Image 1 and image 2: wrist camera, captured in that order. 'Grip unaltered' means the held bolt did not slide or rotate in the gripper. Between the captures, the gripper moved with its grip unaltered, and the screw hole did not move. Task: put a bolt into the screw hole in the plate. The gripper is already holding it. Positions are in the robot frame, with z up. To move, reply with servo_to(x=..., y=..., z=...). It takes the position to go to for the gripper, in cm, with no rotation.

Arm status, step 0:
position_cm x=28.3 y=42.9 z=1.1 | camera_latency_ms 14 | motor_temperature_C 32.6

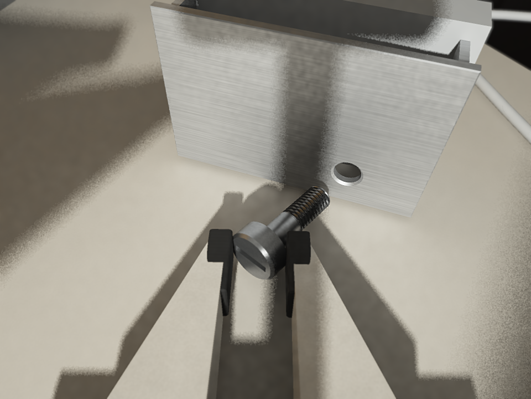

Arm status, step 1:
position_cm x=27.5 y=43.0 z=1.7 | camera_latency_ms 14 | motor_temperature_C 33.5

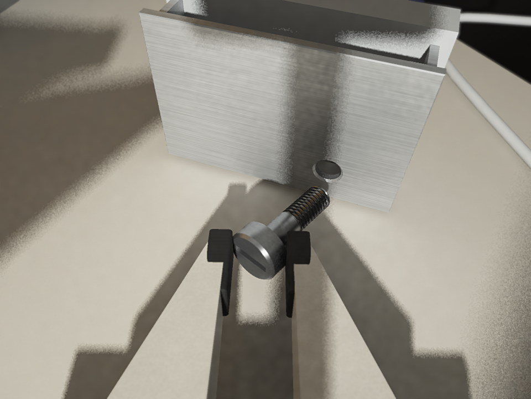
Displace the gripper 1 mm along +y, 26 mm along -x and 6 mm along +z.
servo_to(x=24.9, y=43.1, z=2.3)

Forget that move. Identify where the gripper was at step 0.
x=28.3 y=42.9 z=1.1
